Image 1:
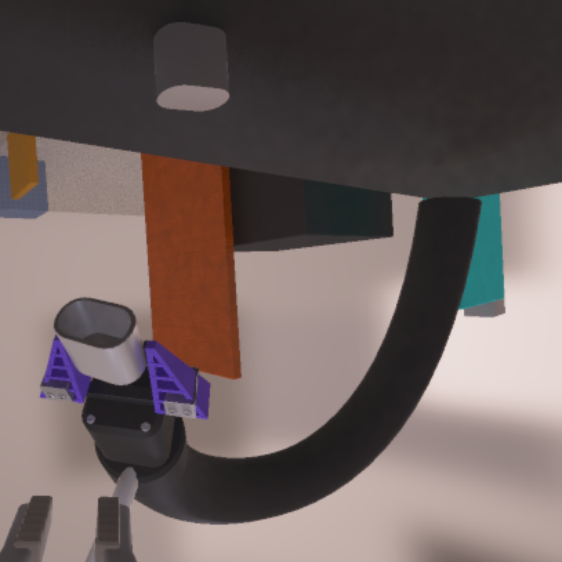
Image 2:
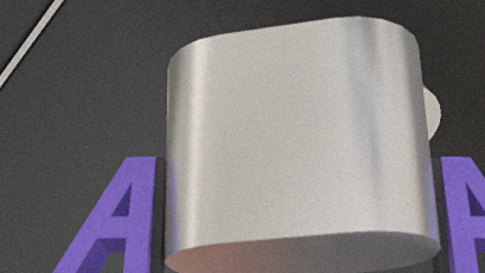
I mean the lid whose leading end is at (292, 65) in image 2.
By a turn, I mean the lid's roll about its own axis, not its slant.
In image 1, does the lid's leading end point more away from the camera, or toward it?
toward
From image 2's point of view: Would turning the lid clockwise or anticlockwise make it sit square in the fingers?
clockwise
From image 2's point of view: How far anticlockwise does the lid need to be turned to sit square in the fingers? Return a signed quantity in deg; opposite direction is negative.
-13
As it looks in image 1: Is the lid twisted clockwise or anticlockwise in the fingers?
clockwise
